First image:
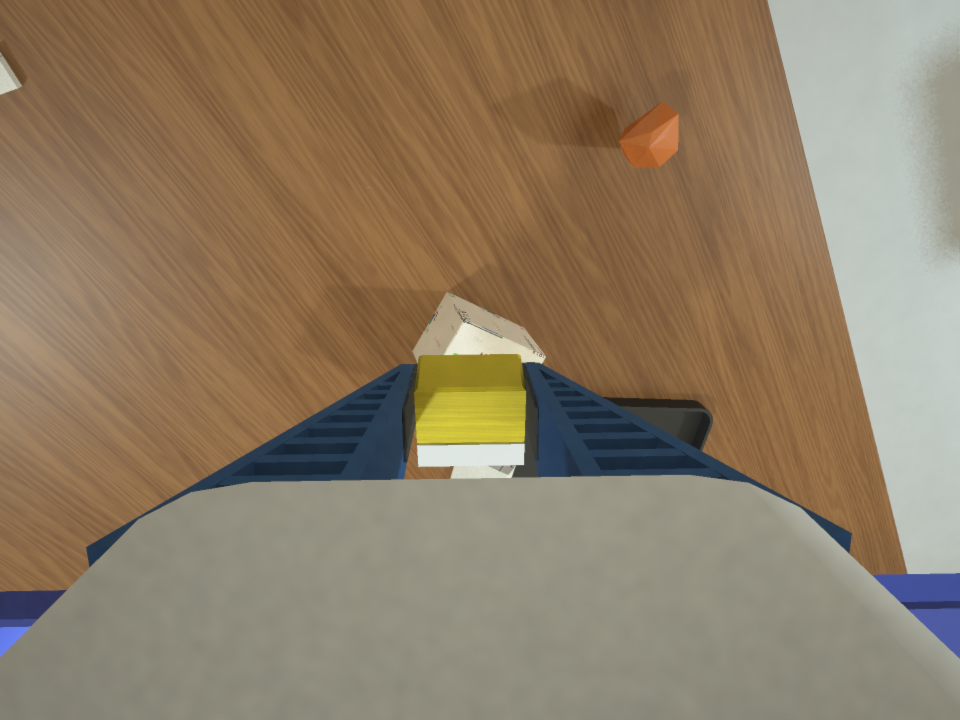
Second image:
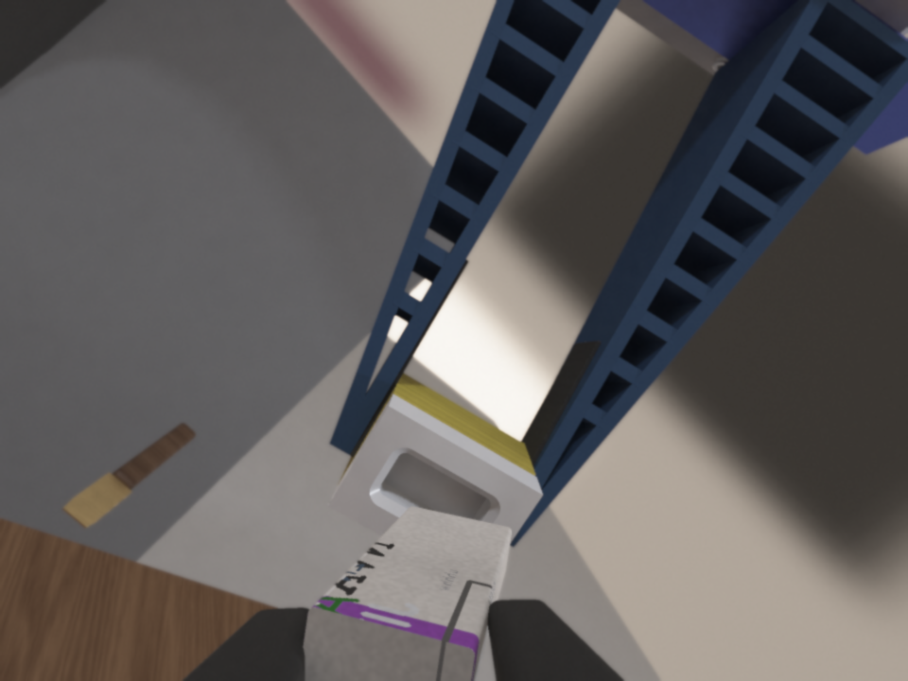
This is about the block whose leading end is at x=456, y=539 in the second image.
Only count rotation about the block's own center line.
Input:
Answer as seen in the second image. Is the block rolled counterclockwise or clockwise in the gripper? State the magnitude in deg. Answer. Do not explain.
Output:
Clockwise, 10 degrees
